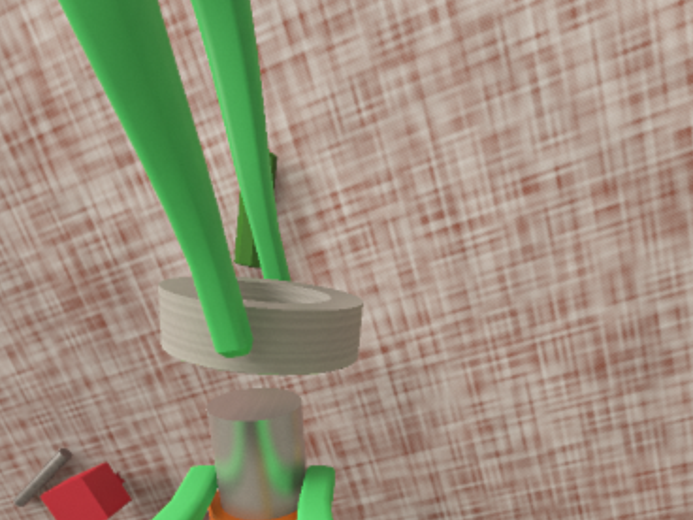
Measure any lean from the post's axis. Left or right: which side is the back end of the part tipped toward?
Right
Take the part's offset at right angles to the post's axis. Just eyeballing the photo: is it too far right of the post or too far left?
It's too far right.
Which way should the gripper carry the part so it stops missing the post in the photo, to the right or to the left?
It should carry it to the left.
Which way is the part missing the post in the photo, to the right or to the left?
It's missing it to the right.
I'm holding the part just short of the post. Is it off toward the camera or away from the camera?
It's off away from the camera.
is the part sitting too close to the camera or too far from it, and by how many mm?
too far from the camera, 3.7 mm
